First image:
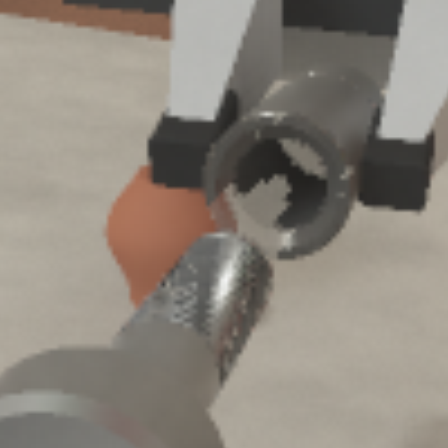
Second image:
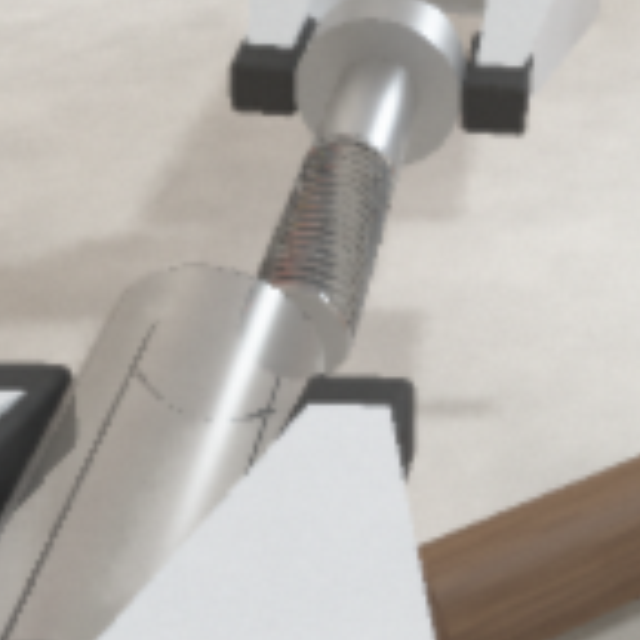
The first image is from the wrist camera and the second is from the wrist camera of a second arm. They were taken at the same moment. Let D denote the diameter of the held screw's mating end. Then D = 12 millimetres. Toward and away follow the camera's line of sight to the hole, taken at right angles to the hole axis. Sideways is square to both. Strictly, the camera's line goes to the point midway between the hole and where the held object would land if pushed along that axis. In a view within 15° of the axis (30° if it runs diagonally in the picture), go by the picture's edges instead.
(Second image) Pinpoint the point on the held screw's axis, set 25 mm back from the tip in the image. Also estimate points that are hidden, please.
[337, 211]
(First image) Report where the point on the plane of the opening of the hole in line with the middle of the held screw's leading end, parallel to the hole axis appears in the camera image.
[248, 249]
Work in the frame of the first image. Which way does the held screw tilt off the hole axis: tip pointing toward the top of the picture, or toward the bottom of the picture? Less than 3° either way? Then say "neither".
neither
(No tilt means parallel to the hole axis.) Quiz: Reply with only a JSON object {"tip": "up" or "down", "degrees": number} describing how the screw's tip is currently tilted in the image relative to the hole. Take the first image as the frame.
{"tip": "up", "degrees": 2.1}
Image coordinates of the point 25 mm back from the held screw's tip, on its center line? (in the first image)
[180, 345]
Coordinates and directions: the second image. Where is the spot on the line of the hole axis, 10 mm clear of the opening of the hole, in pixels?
[242, 286]
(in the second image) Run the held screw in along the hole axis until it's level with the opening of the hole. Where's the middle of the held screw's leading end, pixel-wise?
[264, 426]
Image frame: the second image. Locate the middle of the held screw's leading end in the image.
[294, 337]
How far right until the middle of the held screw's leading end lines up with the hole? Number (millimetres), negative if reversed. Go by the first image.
4
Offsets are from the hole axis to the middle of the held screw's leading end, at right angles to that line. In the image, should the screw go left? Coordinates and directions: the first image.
No
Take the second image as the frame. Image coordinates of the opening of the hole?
[216, 352]
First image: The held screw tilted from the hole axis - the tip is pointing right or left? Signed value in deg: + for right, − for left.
0.0
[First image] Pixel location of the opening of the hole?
[278, 187]
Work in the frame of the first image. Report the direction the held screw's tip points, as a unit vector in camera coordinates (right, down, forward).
[0.02, -0.31, 0.95]
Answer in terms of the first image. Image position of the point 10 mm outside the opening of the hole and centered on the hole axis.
[264, 203]
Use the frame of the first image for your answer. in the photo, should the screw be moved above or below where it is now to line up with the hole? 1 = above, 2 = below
1
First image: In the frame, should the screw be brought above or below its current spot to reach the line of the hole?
Above
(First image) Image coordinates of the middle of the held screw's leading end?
[227, 275]
